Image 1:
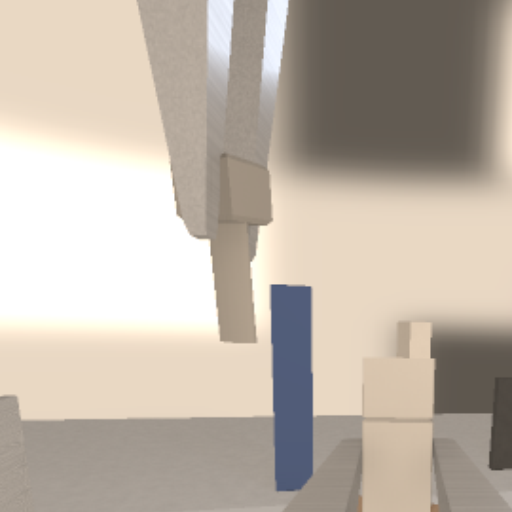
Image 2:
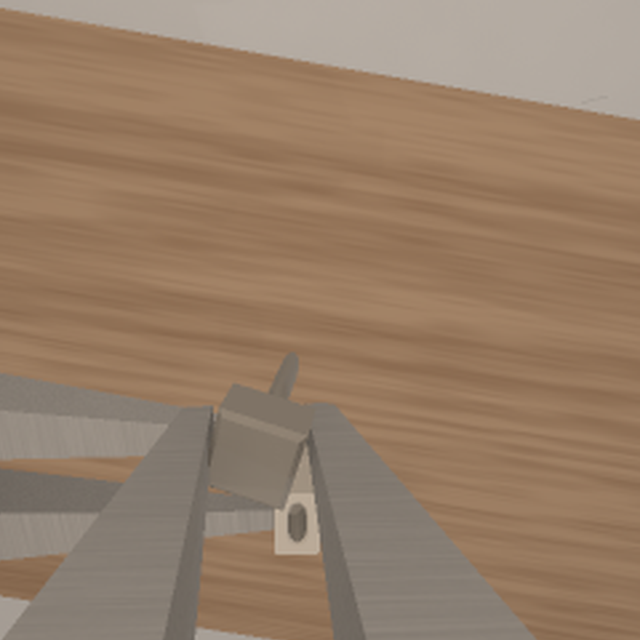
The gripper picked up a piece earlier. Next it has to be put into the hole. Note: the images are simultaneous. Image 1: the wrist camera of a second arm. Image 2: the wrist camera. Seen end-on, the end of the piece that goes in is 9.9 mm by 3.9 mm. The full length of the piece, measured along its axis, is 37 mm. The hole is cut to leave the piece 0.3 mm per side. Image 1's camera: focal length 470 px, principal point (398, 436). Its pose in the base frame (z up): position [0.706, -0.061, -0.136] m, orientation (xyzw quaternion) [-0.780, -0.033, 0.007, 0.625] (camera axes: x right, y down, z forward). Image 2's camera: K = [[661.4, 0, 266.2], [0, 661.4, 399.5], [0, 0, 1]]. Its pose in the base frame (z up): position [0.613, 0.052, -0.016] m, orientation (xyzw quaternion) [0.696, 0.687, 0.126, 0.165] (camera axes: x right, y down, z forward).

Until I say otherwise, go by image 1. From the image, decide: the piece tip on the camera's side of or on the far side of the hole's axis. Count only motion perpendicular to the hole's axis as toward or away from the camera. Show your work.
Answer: Image 1: leading end at (238, 341), hole at (399, 358)
Image 2: leading end at (287, 374), hole at (297, 524)
Let g be the gap along the axis, d the offset away from image 1's camera, and s the offset to the right in image 1
s ≈ -37.4 mm
In image 1 it looks 3.2 mm out along the axis: 1.0 g - 0.02 d = 3.2
In image 2 it looks 1.4 mm across the axis (right is positive): 0.99 d + 0.13 s = 1.4
Solving: g = 3.3 mm, d = 6.3 mm
Answer: Far side

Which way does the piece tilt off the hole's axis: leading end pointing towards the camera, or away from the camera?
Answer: Away

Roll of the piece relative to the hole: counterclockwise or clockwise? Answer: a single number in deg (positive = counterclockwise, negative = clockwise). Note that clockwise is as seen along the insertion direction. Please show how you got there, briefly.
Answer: Across its leading end, its midline runs from (221, 340) to (255, 343)
Matched to the hole, that would run from (218, 341) to (258, 342)
So it's rolled about 16° clockwise
Answer: -16

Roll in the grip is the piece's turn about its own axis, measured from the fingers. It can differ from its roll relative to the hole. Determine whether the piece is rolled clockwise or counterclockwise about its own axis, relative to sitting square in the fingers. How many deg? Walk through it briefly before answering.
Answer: Across its leading end, its midline runs from (221, 340) to (255, 343)
Square in the fingers, that would run from (218, 341) to (258, 342)
So it's rolled about 16° clockwise
Answer: Clockwise, 16°

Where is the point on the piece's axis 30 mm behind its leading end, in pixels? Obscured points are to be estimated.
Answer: (224, 199)

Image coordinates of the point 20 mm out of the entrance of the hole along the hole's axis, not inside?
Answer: (401, 269)

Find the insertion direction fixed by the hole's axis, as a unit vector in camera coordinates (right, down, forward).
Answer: [-0.02, 0.99, 0.15]

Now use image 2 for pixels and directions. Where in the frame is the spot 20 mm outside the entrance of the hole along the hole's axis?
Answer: (303, 580)

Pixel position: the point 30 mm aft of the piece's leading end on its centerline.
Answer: (259, 441)

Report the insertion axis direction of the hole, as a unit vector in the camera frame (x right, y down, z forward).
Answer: [-0.02, -0.39, 0.92]

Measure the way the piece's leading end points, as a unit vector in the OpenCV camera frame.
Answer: [0.18, -0.40, 0.90]

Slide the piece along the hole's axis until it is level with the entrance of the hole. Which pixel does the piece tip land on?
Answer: (286, 368)

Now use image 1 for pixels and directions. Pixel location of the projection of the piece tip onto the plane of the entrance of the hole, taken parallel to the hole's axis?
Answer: (238, 355)

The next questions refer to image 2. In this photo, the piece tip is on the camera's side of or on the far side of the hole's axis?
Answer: Camera's side

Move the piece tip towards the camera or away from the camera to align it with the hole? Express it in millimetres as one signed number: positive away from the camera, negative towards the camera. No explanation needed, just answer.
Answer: 37.9
